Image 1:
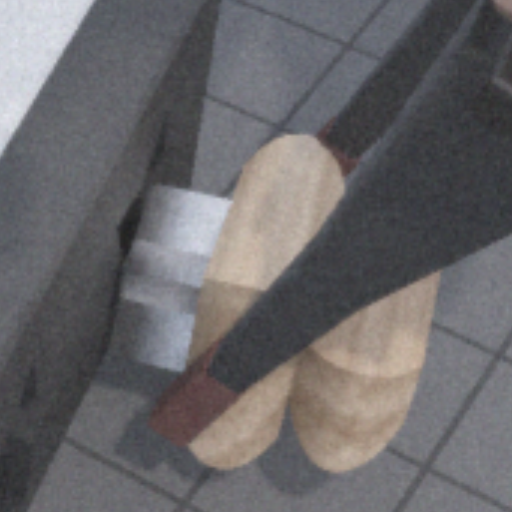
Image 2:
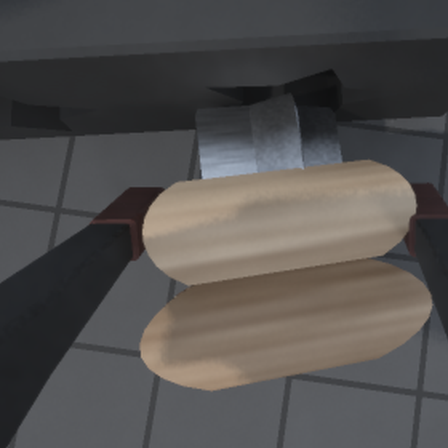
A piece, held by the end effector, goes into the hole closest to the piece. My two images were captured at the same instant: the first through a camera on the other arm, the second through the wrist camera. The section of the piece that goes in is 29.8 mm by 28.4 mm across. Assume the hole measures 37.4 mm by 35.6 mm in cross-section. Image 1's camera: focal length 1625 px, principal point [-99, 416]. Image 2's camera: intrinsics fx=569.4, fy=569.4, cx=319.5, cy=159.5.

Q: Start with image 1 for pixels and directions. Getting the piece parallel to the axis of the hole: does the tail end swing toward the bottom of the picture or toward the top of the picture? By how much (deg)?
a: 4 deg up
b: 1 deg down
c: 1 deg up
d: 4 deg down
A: d
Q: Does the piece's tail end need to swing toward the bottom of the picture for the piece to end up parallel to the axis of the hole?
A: Yes
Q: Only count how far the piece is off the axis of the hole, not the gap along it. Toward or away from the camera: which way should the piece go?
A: Away from the camera
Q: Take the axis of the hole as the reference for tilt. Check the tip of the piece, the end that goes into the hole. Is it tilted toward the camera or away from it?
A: Toward the camera
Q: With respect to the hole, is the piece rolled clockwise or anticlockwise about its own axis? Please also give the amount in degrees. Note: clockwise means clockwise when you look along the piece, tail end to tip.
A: Clockwise, 11 deg
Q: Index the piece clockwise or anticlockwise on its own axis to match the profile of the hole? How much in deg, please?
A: Anticlockwise, 11 deg
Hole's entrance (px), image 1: [143, 212]
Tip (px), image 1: [132, 268]
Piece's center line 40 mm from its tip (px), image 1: [364, 324]
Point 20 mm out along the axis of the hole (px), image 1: [254, 247]
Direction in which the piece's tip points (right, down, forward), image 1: [-0.94, -0.26, 0.23]
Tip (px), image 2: [259, 114]
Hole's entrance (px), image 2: [298, 98]
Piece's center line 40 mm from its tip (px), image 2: [285, 315]
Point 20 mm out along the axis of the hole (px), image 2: [304, 201]
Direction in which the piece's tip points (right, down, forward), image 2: [-0.14, -0.98, 0.14]
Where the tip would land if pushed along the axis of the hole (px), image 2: [258, 107]
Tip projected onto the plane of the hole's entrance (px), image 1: [124, 266]
